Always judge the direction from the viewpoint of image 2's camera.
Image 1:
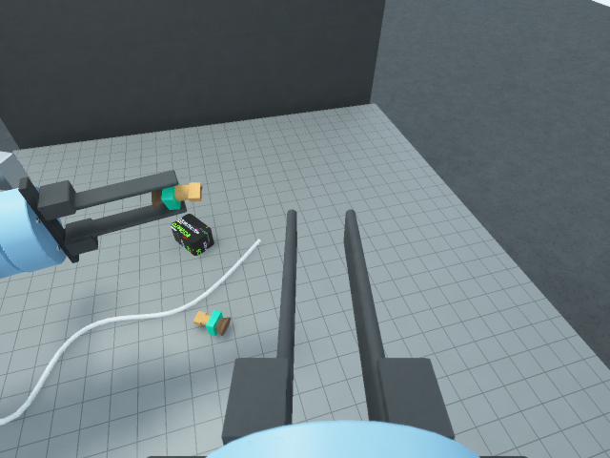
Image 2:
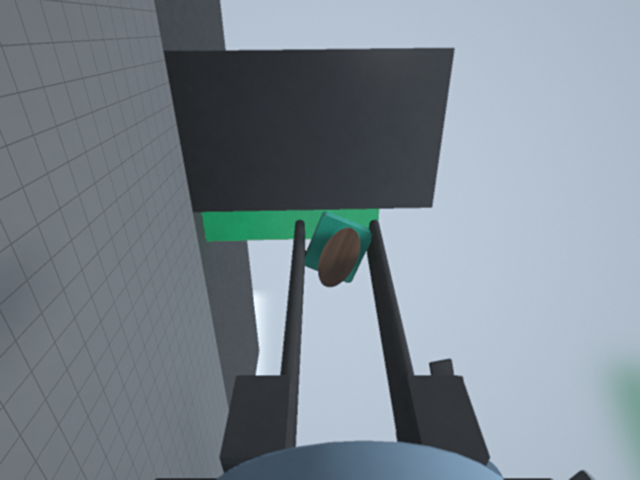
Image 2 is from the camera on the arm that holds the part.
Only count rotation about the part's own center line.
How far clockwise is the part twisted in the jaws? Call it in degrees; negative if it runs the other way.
+22.6
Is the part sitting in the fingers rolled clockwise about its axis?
Yes
